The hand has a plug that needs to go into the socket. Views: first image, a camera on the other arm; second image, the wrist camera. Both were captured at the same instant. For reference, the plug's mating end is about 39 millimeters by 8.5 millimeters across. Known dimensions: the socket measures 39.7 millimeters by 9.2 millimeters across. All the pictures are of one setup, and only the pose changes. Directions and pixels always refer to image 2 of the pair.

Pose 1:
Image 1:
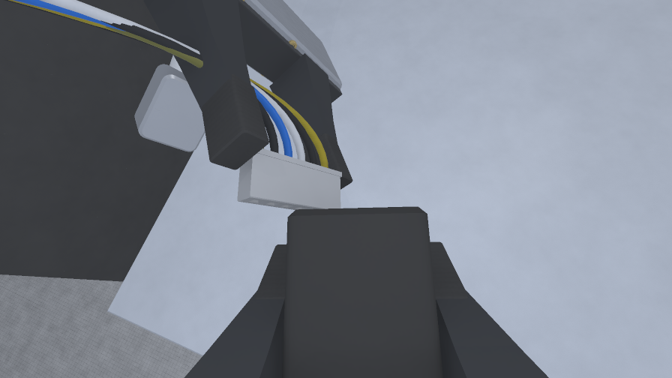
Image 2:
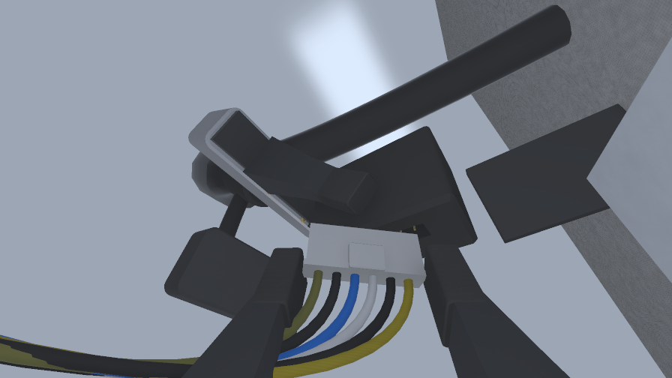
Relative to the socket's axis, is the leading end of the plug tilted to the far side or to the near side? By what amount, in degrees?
0 degrees
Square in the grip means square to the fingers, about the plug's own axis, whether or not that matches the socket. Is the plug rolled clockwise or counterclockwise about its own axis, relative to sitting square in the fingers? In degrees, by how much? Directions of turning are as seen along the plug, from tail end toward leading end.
13 degrees clockwise
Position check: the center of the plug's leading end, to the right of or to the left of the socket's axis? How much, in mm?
8 mm left
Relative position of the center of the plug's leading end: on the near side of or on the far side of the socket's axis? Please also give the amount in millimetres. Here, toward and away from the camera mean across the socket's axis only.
16 mm to the near side
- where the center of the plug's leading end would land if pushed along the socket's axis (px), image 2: (361, 221)

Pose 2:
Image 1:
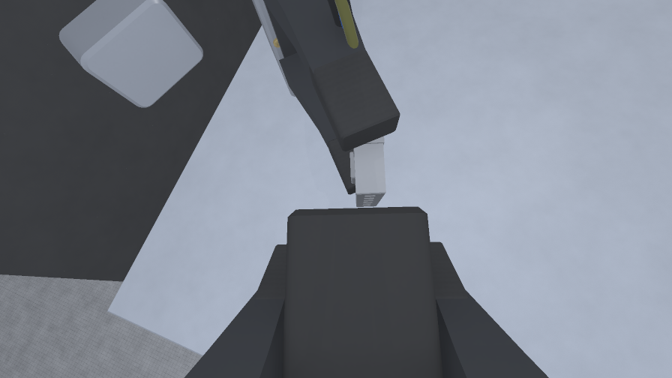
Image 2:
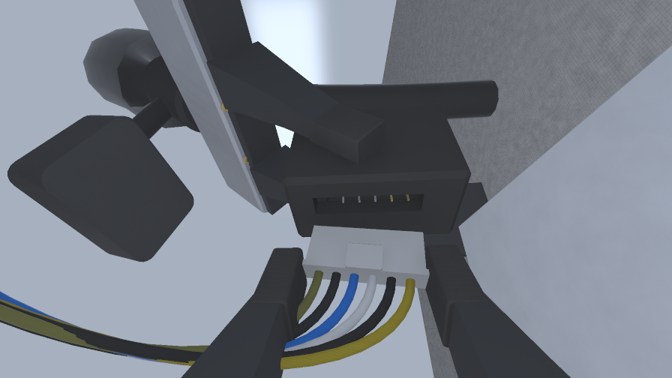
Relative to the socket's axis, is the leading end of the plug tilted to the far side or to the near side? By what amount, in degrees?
1 degree to the far side
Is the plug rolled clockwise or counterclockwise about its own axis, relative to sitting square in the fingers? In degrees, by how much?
0 degrees
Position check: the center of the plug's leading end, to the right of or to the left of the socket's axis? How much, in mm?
1 mm left
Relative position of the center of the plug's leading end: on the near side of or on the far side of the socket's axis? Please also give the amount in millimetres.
8 mm to the far side
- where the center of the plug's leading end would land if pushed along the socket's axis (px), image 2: (366, 218)

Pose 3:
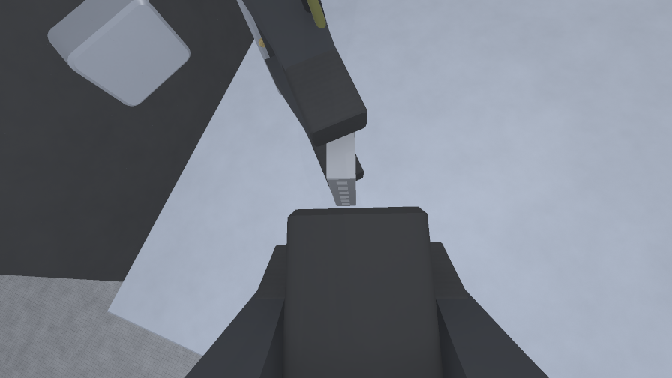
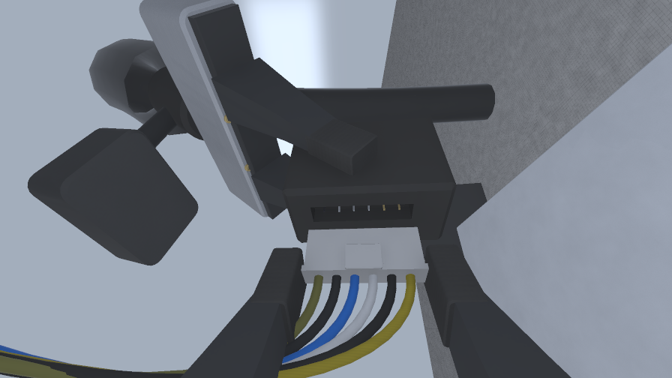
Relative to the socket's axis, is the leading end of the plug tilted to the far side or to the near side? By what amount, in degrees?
0 degrees
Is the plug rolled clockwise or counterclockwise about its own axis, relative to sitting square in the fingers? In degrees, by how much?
0 degrees
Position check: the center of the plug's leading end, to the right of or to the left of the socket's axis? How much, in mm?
0 mm
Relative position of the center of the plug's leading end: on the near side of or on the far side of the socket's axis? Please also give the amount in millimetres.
0 mm
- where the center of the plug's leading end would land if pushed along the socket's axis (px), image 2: (361, 213)
